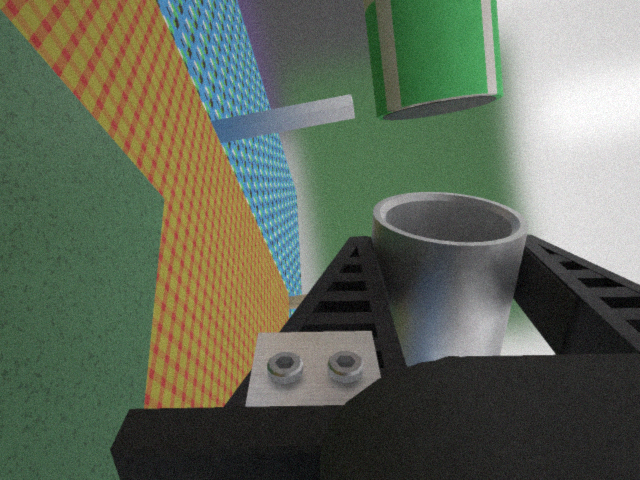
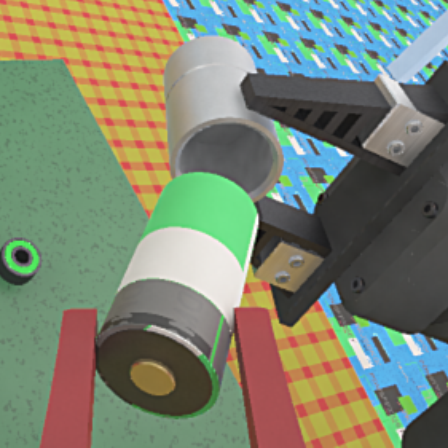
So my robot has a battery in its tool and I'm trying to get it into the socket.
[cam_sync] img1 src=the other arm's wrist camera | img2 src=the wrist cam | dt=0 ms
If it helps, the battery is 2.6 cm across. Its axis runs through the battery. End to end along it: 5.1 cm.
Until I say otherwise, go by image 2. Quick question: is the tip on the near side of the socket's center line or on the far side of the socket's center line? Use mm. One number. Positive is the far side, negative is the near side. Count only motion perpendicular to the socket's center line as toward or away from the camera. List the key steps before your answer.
Image 2: tip at (207, 213), socket at (226, 165)
Image 1: tip at (437, 109), socket at (447, 214)
Let g be the gap along the axis, d the offset away from image 2's camera, and s the offset to the right in image 2
s ≈ -7.1 mm
In image 2 it looks 11.2 mm out along the axis: 0.61 g + 0.79 d + 0.02 s = 11.2
In image 1 it looks 22.0 mm out along the axis: 0.94 g - 0.28 d - 0.18 s = 22.0
Solving: g = 21.4 mm, d = -2.2 mm
Answer: -2.2
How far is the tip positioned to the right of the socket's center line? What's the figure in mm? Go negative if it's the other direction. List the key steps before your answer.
Tip at (207, 213), socket at (226, 165)
Gap along the axis ≈ 21.4 mm
Pushed straight in, it lands at (200, 163)
Its miss has a component of 25.0 px left
Scale that way ≈ 3.51 px/mm
Offset = 25.0 / 3.51 = 7.1 mm
Answer: -7.1
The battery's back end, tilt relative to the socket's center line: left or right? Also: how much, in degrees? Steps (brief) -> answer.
Tip at (207, 213)
50 mm back along its center line: (153, 374)
If it were straight, that would be at (231, 386)
The difference has a component of 75.5 px left
At about 5.14 px/mm, that's 75.5 / 5.14 = 14.7 mm
Its back end leans asin(14.7 / 50) = 17° that way, so its tip points right
Answer: left, 17°
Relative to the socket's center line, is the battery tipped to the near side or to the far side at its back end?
near side
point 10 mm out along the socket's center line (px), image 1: (453, 170)
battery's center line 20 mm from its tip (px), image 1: (428, 10)
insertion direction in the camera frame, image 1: [0.00, 0.91, 0.41]
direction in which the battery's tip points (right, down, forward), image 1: [0.14, 0.98, 0.15]
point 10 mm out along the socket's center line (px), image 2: (230, 187)
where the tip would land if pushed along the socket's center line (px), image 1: (427, 204)
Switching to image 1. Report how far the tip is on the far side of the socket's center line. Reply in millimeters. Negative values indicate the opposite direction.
+5.7
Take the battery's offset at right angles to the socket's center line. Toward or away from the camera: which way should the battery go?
Toward the camera
